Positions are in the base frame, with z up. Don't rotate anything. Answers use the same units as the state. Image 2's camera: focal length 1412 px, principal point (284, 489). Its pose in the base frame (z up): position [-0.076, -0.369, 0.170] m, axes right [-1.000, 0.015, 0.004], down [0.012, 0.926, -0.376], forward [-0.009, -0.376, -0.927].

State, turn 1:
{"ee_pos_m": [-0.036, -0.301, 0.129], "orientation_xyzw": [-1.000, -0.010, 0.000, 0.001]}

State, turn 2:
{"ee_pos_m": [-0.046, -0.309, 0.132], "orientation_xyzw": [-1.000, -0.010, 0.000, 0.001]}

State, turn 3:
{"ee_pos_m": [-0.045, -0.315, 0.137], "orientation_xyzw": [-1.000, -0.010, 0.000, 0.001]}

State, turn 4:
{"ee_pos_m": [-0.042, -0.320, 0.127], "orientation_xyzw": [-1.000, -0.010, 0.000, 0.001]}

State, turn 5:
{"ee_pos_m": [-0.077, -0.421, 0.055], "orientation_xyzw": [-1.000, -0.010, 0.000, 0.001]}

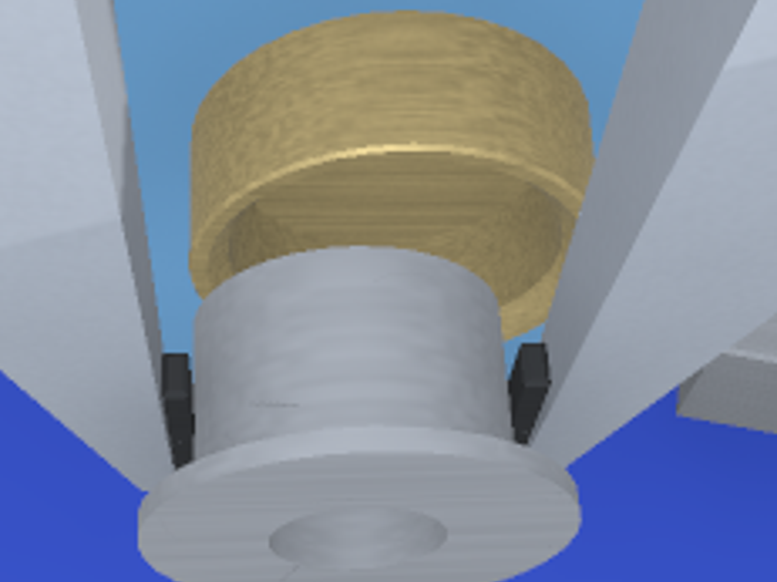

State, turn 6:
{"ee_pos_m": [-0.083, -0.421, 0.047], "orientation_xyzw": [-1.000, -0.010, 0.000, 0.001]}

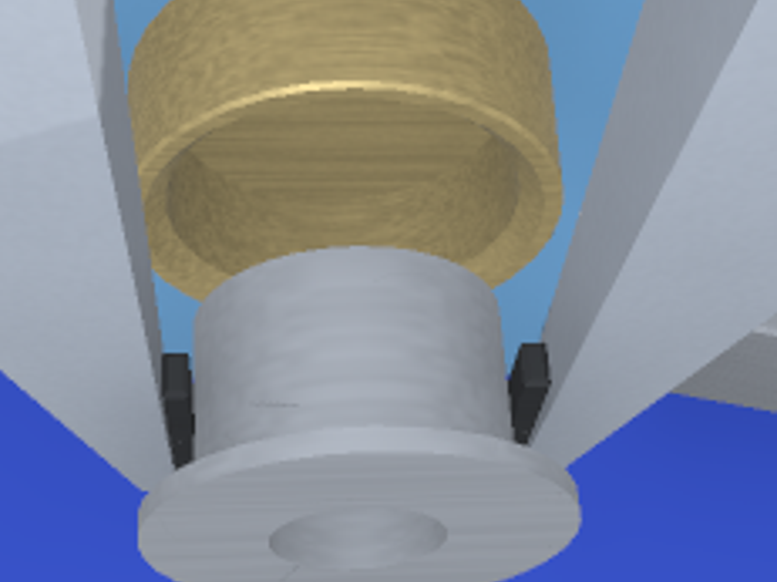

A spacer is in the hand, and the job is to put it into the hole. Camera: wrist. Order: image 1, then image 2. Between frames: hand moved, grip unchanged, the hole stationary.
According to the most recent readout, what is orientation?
[-1.000, -0.010, 0.000, 0.001]
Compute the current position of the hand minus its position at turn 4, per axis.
[-0.041, -0.101, -0.080]
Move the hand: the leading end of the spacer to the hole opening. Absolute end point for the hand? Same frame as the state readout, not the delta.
[-0.083, -0.431, 0.048]
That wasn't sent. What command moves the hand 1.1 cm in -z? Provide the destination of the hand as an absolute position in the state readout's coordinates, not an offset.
[-0.083, -0.421, 0.036]
